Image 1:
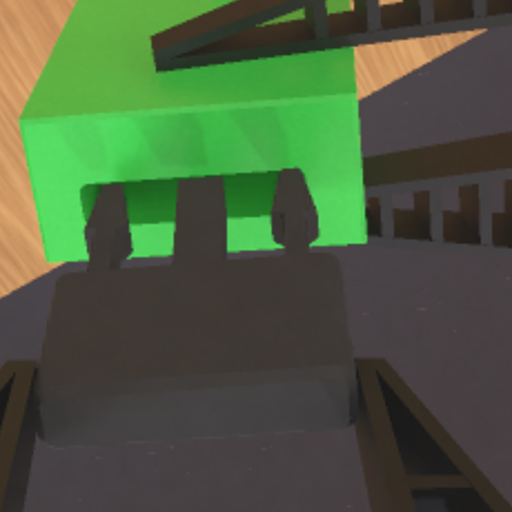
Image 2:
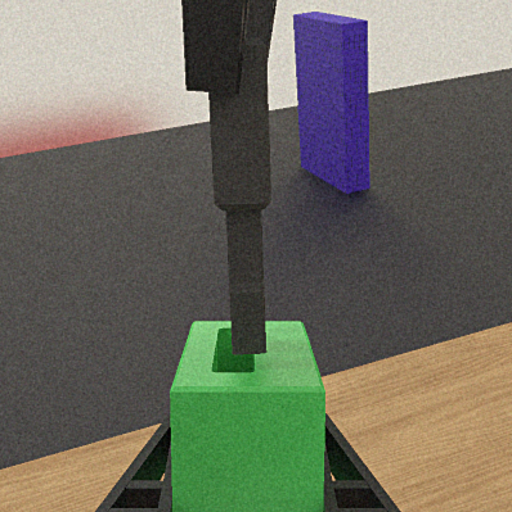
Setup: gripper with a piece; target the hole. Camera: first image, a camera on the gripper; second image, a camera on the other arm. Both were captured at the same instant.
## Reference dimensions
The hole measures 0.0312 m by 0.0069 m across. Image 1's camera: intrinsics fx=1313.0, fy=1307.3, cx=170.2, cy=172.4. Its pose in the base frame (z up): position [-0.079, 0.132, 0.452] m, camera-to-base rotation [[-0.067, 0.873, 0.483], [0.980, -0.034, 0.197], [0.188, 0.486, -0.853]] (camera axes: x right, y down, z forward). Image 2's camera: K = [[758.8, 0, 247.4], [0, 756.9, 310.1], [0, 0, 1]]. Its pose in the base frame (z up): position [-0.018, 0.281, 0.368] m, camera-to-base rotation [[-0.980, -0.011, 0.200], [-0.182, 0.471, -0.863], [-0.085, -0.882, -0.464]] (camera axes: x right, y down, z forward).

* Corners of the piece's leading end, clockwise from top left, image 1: (100, 184), (301, 167), (304, 202), (106, 218)
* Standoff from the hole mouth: 4 mm
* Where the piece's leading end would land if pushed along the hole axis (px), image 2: (249, 350)
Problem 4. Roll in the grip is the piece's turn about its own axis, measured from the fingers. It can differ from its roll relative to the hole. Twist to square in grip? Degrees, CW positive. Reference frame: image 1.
+6°
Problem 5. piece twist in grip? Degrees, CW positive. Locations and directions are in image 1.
-6°
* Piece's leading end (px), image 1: (202, 193)
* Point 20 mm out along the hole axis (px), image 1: (179, 274)
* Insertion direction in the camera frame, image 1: [0.10, -0.45, 0.89]
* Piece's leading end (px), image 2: (249, 330)
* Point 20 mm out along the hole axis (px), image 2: (234, 233)
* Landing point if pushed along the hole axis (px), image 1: (204, 181)
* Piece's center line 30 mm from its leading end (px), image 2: (242, 151)
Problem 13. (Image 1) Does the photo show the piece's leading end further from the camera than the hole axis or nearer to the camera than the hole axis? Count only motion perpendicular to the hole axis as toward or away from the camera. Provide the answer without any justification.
Nearer
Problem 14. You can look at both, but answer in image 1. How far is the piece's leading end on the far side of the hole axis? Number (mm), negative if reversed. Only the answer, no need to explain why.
-3
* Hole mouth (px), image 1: (193, 198)
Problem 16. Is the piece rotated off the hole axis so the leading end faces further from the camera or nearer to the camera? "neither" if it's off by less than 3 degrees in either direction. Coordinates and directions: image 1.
neither
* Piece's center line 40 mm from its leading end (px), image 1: (195, 378)
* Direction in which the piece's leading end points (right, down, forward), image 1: [0.04, -0.48, 0.88]
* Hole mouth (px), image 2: (234, 347)
